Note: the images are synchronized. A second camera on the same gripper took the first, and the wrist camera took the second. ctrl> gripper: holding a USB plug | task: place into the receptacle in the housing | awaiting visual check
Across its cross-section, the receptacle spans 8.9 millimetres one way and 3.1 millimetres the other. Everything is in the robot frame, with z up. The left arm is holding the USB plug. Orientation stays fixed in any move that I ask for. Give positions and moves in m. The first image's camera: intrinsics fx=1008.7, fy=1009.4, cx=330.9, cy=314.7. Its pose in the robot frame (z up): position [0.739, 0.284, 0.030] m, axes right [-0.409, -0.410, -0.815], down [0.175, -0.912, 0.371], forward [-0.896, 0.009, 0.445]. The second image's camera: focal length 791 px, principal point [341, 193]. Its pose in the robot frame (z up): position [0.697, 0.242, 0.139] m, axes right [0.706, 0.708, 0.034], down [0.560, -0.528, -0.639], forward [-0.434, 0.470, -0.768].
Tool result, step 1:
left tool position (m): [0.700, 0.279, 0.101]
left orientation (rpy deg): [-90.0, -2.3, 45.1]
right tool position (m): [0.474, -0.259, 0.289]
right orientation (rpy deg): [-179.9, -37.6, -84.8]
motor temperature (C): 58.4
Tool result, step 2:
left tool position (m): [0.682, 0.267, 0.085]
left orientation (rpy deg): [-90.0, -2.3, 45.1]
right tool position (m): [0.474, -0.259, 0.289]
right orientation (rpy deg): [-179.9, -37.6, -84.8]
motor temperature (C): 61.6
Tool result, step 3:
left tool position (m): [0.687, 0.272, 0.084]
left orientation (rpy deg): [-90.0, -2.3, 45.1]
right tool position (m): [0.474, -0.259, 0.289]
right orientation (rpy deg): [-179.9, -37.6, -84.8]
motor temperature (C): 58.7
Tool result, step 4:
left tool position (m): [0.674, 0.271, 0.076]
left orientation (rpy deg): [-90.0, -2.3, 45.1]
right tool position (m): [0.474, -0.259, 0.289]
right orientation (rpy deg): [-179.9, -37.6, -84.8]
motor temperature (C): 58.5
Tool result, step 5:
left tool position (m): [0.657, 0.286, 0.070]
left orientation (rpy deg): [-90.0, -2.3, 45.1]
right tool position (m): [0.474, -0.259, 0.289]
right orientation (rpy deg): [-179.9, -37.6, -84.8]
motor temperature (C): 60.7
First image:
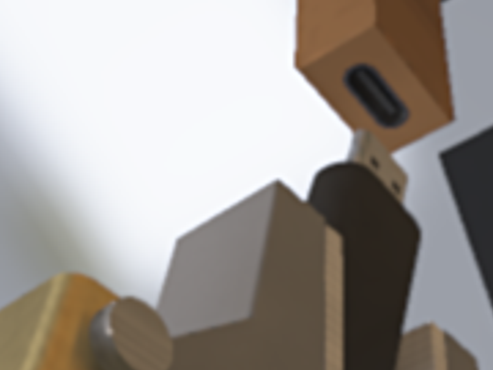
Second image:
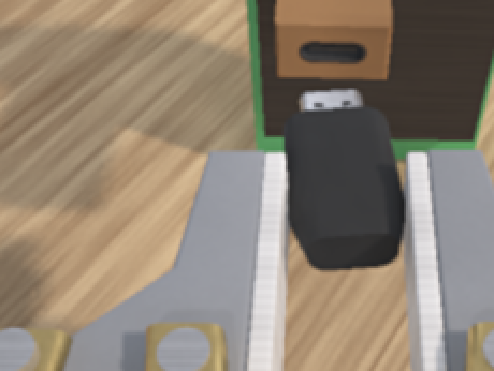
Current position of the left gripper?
[0.657, 0.286, 0.070]
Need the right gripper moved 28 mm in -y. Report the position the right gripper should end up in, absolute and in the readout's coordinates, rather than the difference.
[0.474, -0.287, 0.289]
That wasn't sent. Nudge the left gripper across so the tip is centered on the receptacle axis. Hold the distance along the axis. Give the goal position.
[0.657, 0.286, 0.070]
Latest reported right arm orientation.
[-179.9, -37.6, -84.8]
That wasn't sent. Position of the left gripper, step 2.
[0.682, 0.267, 0.085]
